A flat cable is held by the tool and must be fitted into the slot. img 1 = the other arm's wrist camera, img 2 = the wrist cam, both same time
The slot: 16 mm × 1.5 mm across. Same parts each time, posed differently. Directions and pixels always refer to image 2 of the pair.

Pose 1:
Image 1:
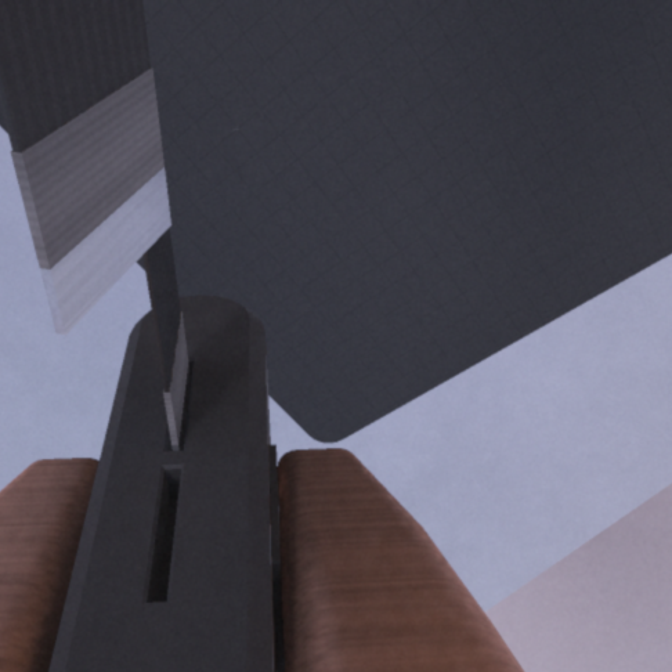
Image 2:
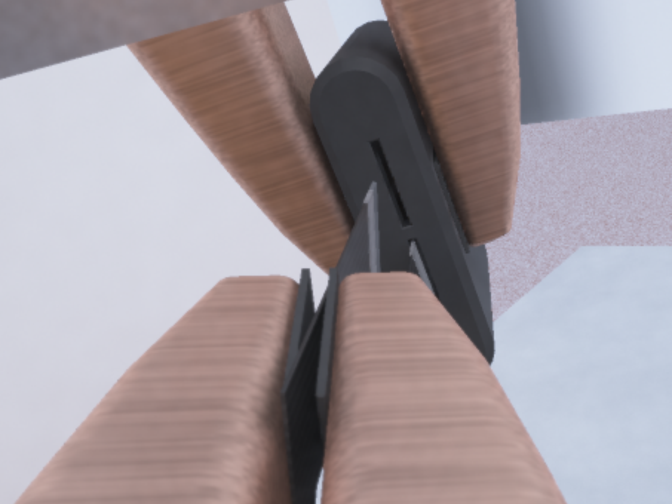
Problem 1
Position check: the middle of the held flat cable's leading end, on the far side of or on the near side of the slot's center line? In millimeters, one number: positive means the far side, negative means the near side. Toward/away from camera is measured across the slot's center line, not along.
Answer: -0.2

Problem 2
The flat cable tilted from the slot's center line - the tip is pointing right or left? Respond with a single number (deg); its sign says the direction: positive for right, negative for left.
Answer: 2.0

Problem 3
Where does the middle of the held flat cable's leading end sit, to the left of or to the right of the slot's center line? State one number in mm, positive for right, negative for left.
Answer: -0.4

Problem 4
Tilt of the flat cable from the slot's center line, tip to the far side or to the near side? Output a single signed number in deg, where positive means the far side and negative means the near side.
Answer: 1.2

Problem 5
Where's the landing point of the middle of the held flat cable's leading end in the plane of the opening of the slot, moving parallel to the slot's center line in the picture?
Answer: (388, 183)

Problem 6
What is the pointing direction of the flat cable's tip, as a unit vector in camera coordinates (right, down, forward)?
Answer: [0.01, -0.44, 0.90]

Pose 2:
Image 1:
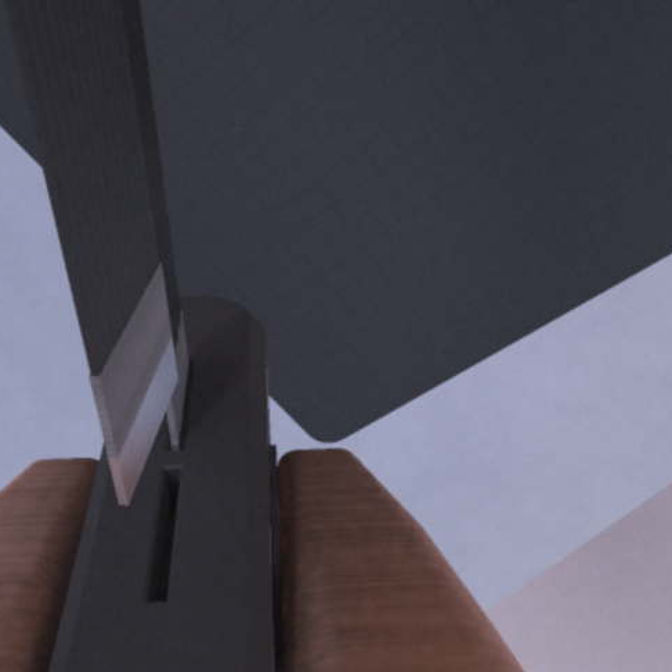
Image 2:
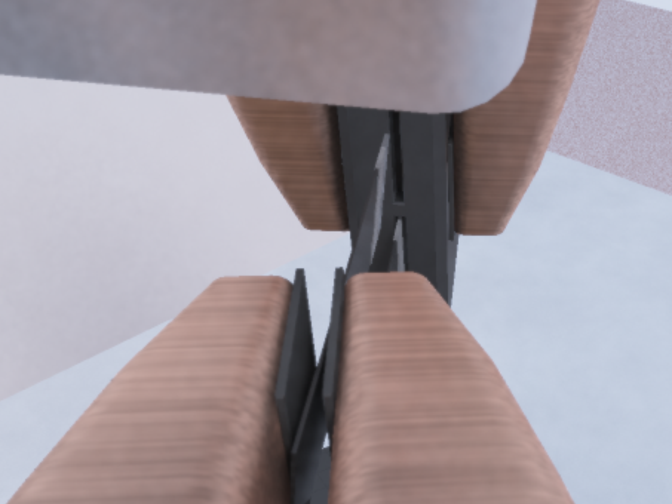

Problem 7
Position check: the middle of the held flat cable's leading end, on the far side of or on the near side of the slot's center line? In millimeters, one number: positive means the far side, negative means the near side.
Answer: -1.3

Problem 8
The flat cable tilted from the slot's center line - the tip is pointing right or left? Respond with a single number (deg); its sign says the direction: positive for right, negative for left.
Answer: 0.0

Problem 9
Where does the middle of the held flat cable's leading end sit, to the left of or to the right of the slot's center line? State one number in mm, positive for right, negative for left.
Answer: -1.0

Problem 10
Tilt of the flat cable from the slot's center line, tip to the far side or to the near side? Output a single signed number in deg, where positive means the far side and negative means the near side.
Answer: 0.0

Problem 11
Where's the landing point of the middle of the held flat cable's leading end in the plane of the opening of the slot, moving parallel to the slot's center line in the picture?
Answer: (391, 148)

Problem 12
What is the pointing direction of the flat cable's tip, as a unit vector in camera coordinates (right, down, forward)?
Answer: [0.04, -0.62, 0.78]

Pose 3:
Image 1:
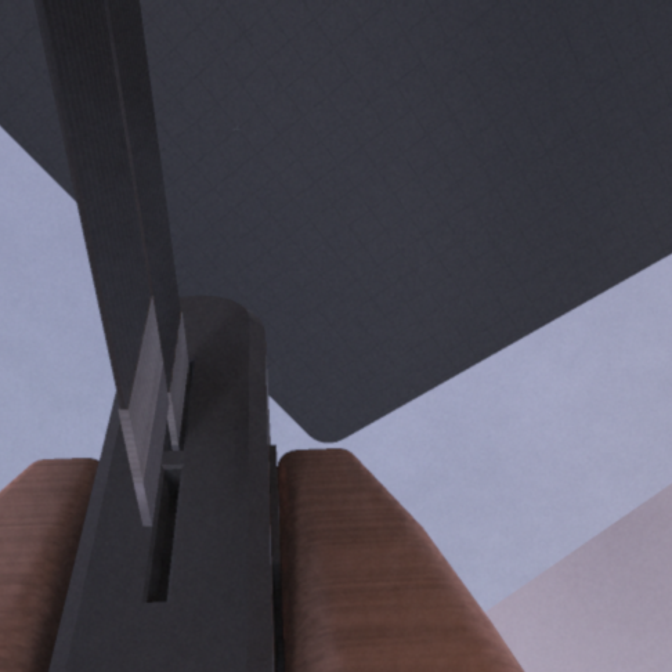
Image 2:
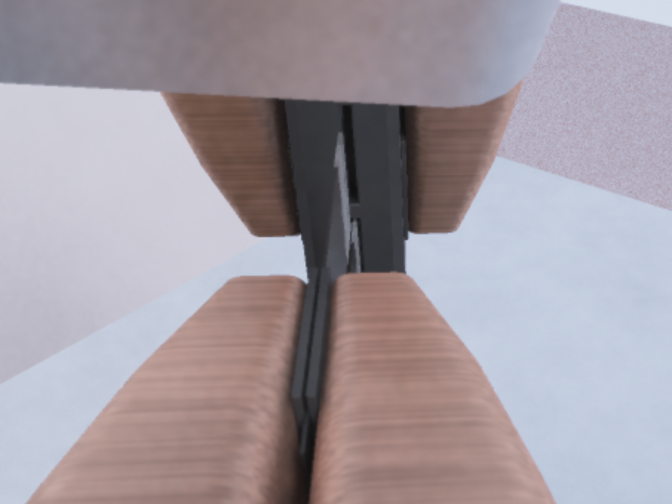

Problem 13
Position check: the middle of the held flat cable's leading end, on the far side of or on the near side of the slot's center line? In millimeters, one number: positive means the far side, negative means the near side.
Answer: 0.2

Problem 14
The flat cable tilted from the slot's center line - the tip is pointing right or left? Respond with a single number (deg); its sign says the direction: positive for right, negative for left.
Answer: 0.0

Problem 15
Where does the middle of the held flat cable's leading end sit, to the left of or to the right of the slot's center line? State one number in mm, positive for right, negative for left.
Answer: -0.3

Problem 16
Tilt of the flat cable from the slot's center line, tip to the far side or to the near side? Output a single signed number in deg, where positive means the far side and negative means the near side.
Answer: 0.0

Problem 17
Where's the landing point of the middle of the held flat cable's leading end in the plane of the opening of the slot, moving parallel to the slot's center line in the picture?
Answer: (347, 158)

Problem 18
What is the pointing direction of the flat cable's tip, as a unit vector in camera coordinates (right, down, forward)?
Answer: [-0.08, -0.62, 0.78]

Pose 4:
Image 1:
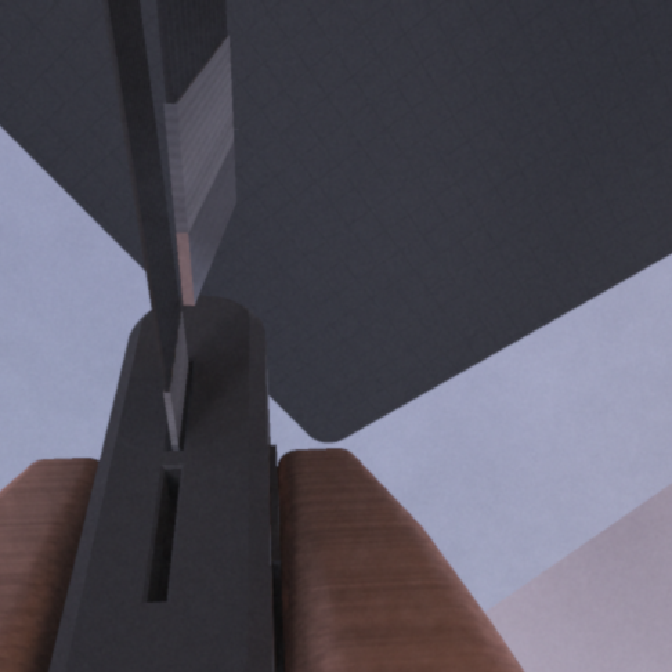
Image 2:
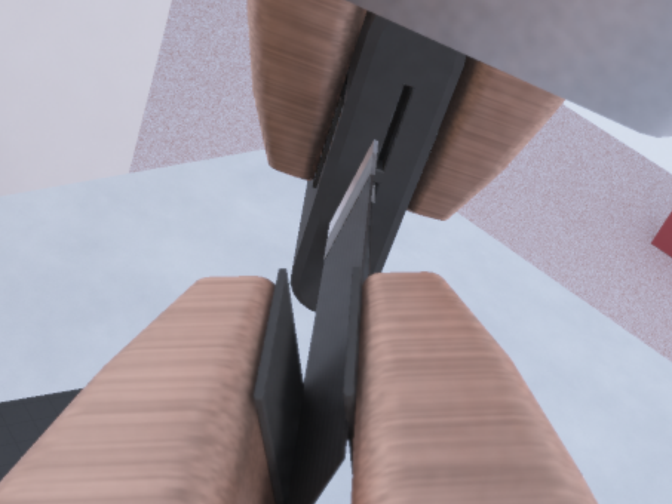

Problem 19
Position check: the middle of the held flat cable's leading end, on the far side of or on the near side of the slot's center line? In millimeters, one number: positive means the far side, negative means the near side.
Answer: -3.0

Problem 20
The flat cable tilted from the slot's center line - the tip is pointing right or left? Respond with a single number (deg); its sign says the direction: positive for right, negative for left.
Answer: 1.5

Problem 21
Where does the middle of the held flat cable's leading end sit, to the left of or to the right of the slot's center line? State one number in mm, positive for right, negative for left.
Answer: -5.8

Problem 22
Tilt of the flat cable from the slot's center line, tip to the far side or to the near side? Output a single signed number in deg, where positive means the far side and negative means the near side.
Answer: 0.4

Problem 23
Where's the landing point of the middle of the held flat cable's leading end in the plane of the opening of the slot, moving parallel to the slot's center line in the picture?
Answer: (359, 110)

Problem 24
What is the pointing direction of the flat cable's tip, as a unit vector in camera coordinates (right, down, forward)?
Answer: [-0.05, -0.62, 0.79]

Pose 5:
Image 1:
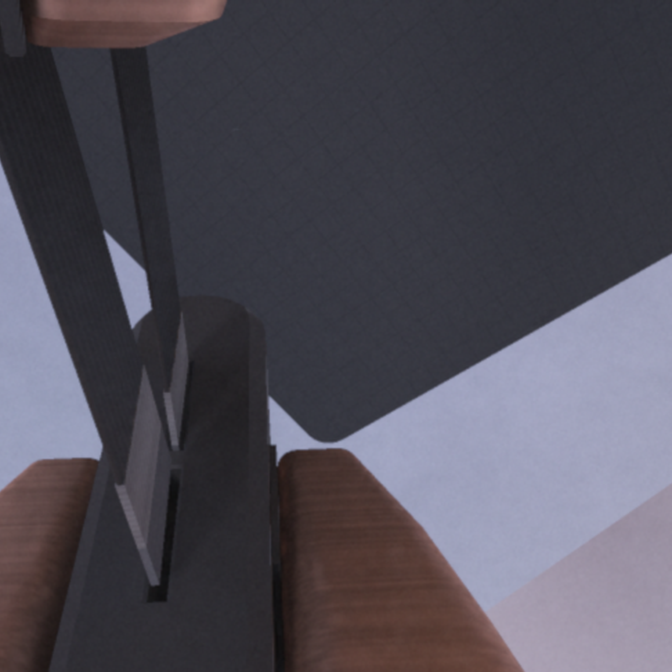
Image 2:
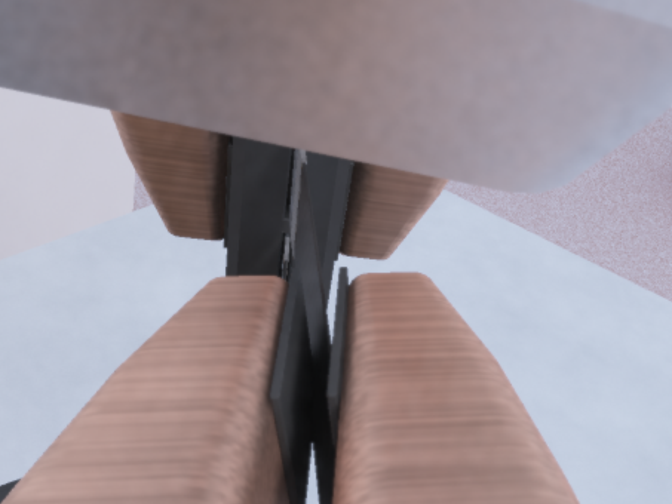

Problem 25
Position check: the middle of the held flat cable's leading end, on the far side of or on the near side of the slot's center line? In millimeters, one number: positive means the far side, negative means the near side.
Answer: -0.3

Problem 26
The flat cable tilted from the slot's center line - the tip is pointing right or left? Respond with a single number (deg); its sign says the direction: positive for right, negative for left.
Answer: -5.4

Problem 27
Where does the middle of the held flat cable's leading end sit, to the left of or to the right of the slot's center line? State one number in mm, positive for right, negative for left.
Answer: 0.0

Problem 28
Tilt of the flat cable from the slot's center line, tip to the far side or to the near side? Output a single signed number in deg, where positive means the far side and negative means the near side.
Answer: -0.4

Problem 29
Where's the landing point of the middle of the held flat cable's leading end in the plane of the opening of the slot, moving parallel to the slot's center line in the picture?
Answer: (295, 169)

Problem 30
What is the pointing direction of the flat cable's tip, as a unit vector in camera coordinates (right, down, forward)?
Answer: [-0.22, -0.64, 0.73]

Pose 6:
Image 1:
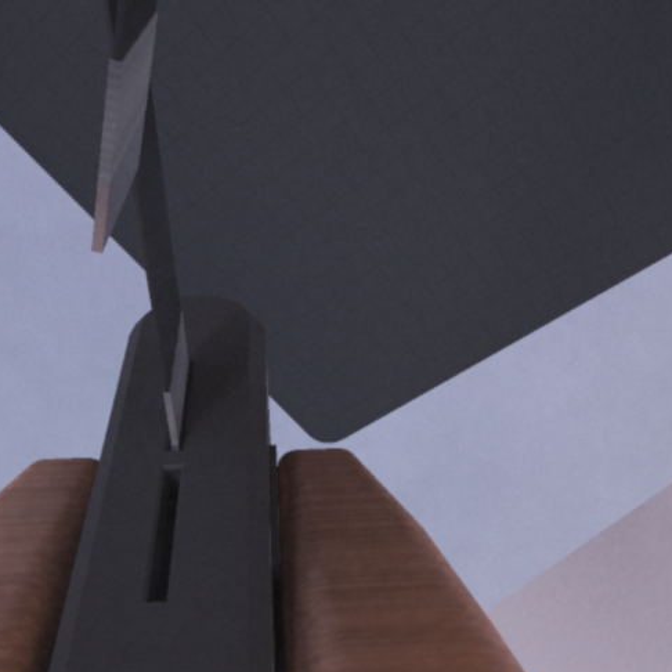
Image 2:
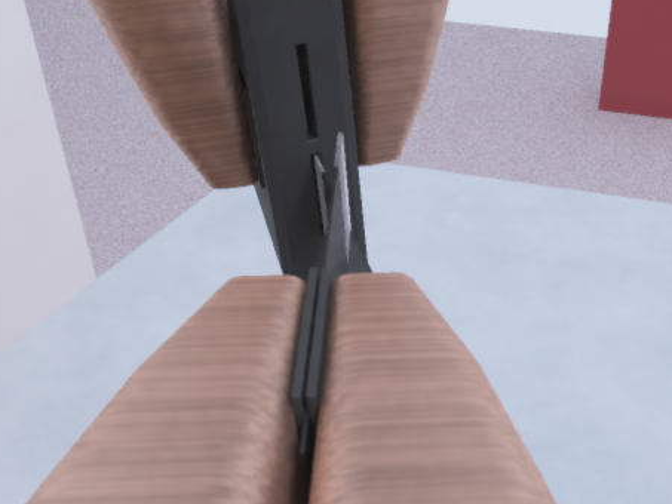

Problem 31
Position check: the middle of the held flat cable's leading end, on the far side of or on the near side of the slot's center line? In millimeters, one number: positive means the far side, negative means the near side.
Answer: 2.8

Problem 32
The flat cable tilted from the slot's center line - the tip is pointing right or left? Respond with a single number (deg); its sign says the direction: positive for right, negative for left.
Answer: 15.2

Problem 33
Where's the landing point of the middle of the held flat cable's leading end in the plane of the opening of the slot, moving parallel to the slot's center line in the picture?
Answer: (308, 111)

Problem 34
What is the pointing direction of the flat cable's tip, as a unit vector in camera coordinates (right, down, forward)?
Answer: [-0.08, -0.62, 0.78]
